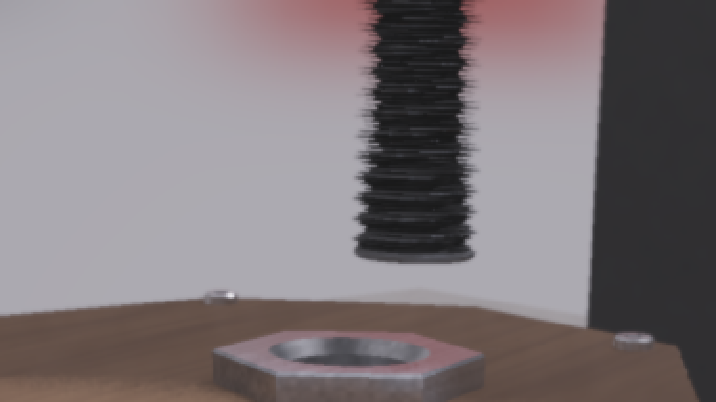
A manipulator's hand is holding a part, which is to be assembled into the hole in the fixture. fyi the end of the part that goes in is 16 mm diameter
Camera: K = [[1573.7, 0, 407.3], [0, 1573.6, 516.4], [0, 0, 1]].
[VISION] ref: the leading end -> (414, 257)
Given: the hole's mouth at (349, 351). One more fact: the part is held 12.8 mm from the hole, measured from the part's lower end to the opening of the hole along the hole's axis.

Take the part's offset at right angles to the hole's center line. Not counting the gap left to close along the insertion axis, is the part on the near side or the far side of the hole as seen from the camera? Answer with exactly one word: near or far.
near

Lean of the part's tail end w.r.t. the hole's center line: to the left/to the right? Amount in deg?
0°

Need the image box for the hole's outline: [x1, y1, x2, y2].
[283, 339, 414, 363]

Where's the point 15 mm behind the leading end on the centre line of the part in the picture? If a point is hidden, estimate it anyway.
(417, 136)

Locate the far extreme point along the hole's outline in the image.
(350, 339)

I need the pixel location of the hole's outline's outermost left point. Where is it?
(283, 349)

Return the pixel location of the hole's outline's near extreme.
(347, 363)

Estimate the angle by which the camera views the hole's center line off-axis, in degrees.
80

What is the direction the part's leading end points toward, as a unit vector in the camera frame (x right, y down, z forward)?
[-0.03, 0.96, 0.28]

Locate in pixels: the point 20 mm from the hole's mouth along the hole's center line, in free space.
(351, 196)

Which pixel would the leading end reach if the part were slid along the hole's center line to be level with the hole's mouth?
(411, 356)

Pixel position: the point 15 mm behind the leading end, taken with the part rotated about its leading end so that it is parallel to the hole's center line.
(417, 136)
